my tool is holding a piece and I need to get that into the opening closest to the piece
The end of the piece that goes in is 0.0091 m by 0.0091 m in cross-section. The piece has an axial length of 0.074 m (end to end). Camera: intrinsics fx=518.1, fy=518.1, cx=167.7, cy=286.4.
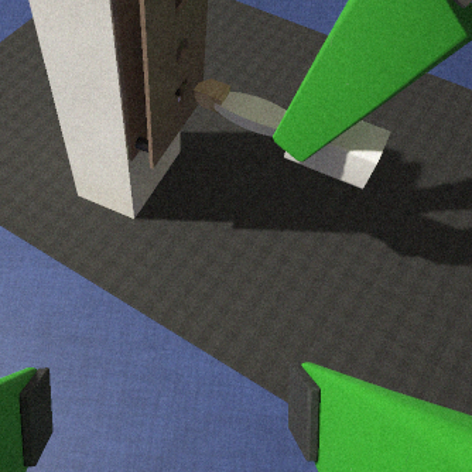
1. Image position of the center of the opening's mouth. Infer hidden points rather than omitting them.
(181, 94)
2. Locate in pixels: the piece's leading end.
(195, 91)
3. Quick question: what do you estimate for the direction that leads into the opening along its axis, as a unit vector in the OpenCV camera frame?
[-0.89, -0.40, 0.24]
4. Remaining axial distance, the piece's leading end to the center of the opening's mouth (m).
0.005 m
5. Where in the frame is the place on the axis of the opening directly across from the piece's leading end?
(192, 98)
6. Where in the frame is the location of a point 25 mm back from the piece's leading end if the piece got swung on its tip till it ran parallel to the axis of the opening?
(254, 111)
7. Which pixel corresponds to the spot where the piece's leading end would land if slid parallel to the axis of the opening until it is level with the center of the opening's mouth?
(184, 87)
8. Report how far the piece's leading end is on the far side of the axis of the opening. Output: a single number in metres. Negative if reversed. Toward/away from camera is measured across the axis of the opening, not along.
0.001
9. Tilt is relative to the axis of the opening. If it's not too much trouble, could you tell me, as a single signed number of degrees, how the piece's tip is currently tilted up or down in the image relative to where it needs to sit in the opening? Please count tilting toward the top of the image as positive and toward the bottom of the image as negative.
+2°
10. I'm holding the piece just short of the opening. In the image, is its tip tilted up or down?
Up
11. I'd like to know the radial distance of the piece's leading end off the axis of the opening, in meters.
0.003
